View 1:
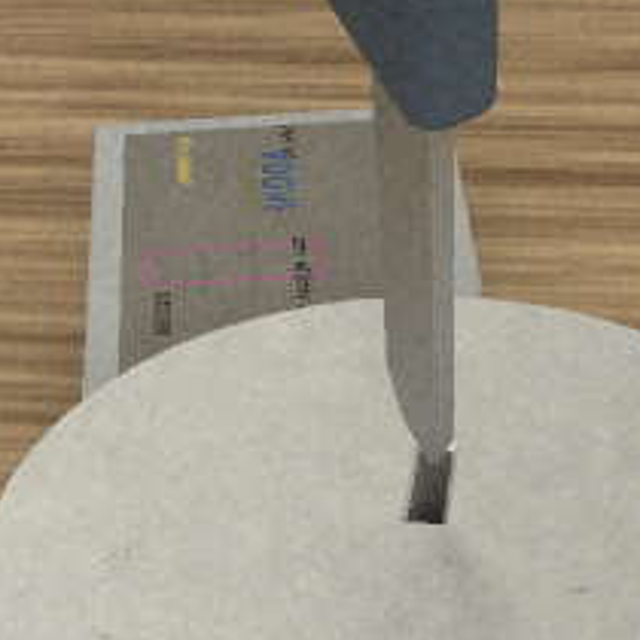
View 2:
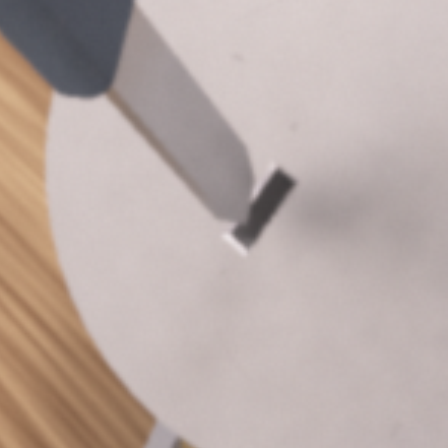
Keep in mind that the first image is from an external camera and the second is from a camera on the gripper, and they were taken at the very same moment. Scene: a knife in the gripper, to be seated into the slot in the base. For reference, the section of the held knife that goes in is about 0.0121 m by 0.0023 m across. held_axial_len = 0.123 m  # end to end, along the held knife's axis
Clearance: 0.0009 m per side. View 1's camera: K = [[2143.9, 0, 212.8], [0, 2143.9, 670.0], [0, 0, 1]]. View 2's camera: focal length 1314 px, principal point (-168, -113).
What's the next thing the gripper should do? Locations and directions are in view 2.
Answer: Swing the knife's tail end 17.1° toward the bottom of the picture and 9.4° to the far side, pivoting on its tip. Twist it 32.3° clockwise, as seen from its tail end. Shift the knife 0.7 mm toward the bottom of the picture and 1.5 mm to the far side. Then push it straight in.
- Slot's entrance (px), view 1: (430, 482)
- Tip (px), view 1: (421, 440)
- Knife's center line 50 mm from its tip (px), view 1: (412, 139)
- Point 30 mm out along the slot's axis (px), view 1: (433, 258)
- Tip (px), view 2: (247, 201)
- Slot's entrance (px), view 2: (260, 208)
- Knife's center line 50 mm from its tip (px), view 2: (133, 64)
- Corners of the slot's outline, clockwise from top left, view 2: (274, 166), (293, 182), (245, 251), (227, 234)
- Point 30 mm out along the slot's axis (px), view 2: (157, 190)
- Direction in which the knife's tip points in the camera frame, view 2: [0.51, 0.52, 0.68]
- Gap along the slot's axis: 7.0 mm
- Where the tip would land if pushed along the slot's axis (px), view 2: (269, 205)
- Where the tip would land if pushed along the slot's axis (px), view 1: (420, 488)

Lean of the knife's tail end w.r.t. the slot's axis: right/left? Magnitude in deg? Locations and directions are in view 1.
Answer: Left, 1.2°
